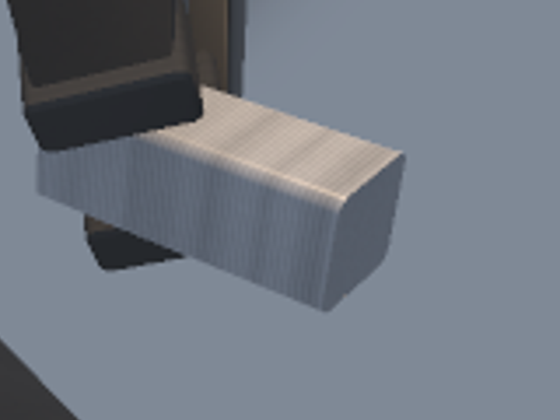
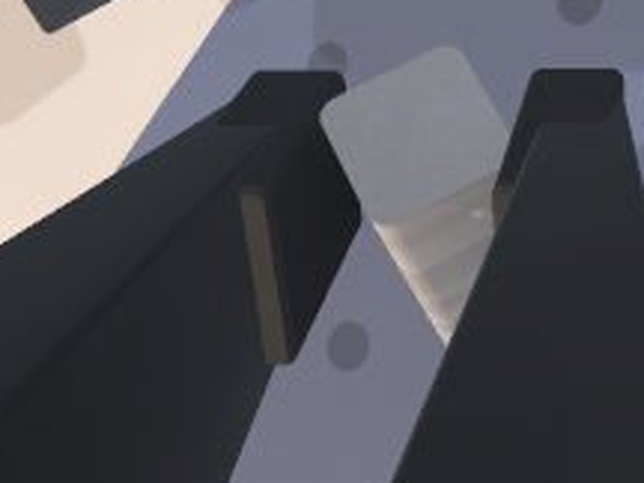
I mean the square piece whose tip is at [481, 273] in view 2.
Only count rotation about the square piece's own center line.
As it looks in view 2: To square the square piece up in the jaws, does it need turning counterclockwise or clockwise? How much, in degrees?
clockwise, 31°

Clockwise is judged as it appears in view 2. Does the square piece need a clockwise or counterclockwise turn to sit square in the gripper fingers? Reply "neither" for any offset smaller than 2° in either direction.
clockwise

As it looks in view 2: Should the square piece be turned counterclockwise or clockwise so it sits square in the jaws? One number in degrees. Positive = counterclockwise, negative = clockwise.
-31

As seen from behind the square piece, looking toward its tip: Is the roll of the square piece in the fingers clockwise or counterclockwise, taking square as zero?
counterclockwise
